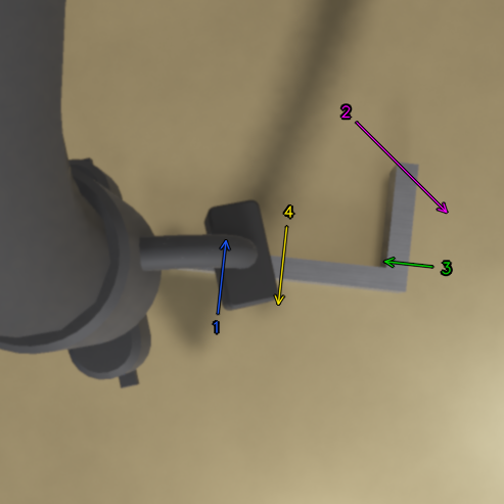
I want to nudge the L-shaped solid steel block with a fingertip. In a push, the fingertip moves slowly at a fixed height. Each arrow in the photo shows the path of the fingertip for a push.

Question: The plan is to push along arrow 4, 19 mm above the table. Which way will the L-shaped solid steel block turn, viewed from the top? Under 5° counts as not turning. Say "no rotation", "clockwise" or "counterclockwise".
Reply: counterclockwise

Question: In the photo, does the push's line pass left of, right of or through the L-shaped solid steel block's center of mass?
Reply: Left of it

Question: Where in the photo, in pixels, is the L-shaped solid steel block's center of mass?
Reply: (317, 254)

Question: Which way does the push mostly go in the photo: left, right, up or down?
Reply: down

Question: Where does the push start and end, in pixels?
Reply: From (286, 226) to (278, 304)
